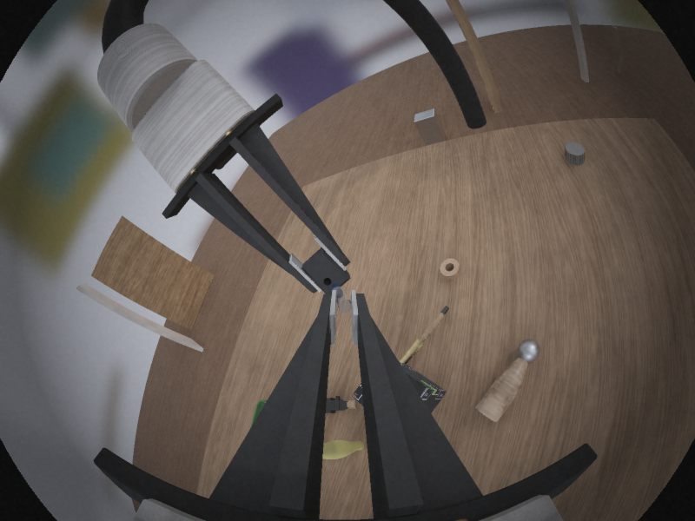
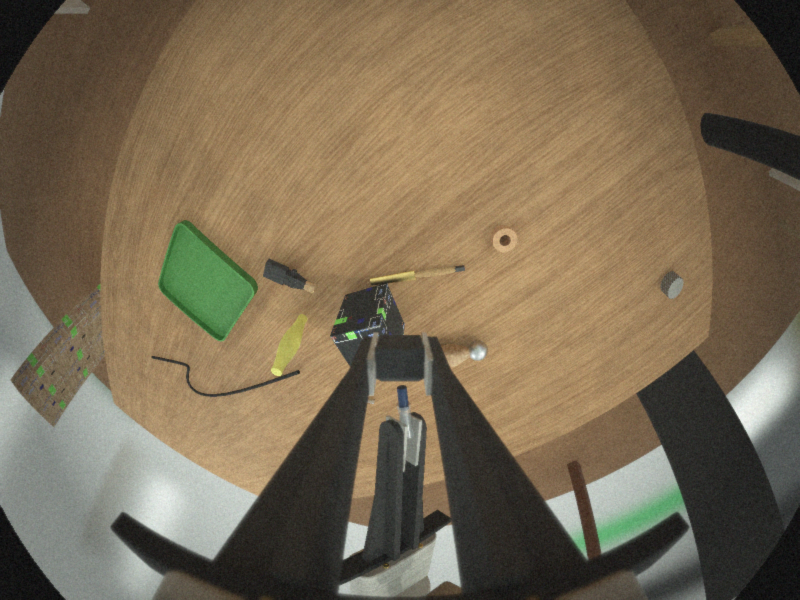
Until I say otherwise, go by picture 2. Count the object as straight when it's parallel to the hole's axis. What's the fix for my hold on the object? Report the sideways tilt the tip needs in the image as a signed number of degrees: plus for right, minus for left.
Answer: 6°
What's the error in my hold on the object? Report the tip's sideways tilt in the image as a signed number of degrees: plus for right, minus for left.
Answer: -6°
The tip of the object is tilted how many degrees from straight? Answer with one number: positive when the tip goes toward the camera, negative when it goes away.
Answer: +5°
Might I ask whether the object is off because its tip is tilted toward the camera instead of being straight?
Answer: Yes
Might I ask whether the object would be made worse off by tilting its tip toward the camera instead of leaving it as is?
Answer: Yes
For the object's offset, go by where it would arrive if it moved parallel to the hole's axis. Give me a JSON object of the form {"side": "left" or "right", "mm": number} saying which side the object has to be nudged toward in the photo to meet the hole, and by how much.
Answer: {"side": "left", "mm": 3.9}
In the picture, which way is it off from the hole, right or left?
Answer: right
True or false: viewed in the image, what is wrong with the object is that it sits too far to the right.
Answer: True
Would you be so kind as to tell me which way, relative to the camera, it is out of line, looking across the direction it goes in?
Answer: Away from the camera
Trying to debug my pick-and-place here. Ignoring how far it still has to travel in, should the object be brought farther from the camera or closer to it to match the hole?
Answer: Closer
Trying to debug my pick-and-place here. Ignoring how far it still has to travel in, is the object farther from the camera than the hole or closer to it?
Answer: Farther
